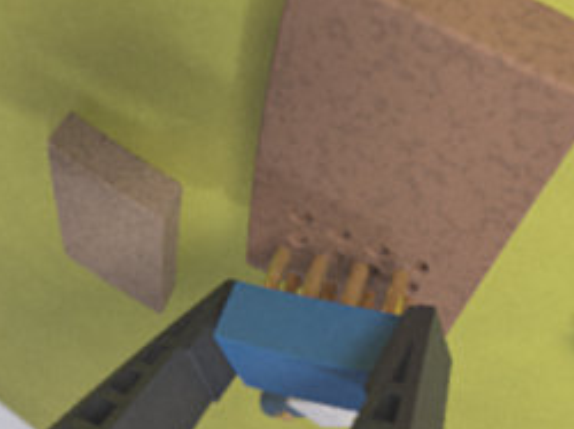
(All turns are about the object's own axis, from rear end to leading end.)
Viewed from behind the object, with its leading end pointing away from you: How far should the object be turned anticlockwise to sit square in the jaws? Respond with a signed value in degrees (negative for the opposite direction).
13
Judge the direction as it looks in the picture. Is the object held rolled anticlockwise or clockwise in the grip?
clockwise
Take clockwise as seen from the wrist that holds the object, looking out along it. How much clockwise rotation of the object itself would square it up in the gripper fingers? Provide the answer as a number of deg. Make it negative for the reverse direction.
-13
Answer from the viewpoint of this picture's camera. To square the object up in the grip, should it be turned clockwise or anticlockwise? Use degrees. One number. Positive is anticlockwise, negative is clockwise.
13
